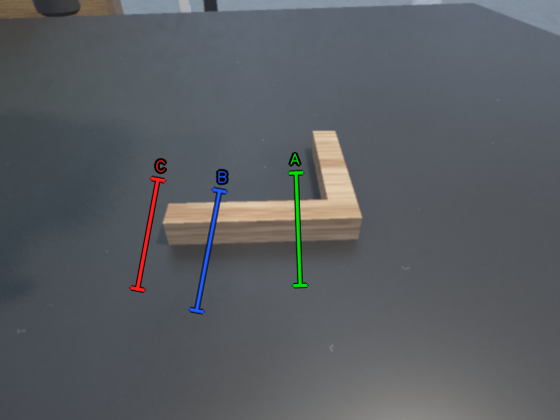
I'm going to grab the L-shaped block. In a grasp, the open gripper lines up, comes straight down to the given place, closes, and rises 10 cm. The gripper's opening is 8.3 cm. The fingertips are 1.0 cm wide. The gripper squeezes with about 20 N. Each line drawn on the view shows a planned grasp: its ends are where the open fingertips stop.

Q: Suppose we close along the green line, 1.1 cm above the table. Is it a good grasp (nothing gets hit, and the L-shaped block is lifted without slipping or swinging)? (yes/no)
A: yes
